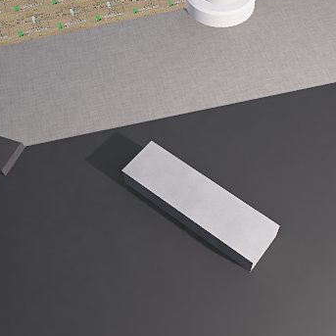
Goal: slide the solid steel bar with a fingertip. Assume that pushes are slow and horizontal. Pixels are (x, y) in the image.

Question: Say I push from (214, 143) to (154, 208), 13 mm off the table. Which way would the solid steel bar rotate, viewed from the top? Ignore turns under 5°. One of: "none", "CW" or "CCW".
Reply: CCW
